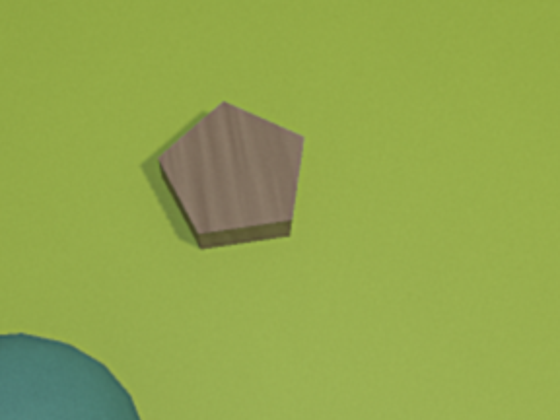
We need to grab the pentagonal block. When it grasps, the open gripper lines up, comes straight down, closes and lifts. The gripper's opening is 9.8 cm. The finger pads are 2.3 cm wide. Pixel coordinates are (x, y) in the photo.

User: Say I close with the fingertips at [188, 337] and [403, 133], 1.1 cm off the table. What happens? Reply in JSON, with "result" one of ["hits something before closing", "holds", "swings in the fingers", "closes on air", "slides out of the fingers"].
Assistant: {"result": "slides out of the fingers"}
